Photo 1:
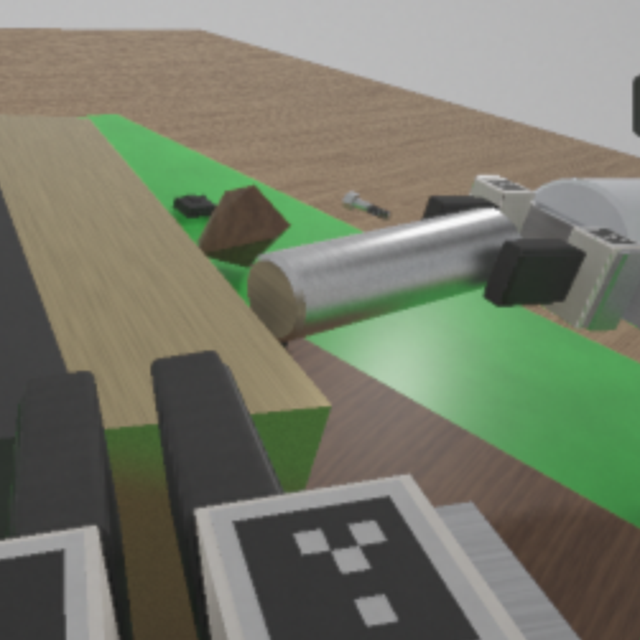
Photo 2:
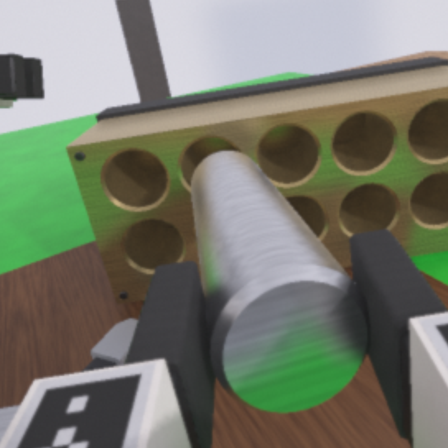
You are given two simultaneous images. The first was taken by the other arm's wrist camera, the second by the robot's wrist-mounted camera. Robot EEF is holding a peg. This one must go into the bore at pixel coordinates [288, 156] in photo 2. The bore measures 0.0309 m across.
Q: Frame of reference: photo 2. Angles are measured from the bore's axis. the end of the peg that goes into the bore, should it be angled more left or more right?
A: right
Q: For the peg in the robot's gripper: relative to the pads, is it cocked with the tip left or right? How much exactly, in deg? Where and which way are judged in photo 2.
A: left, 8.8°
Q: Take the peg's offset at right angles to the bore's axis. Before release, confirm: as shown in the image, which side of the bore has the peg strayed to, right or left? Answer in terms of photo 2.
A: Left
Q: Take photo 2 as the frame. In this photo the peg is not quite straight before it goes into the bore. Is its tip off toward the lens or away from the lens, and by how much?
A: Away from the lens, 5.1°
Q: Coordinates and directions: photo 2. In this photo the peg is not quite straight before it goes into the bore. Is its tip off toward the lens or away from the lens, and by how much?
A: Away from the lens, 5.1°
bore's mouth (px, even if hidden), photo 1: (155, 264)
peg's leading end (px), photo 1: (270, 298)
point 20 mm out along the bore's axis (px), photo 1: (206, 262)
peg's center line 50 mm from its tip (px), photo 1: (382, 271)
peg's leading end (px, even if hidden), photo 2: (227, 185)
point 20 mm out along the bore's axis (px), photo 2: (293, 170)
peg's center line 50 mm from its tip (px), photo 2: (246, 229)
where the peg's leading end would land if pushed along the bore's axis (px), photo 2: (228, 161)
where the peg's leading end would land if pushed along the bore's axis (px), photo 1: (187, 302)
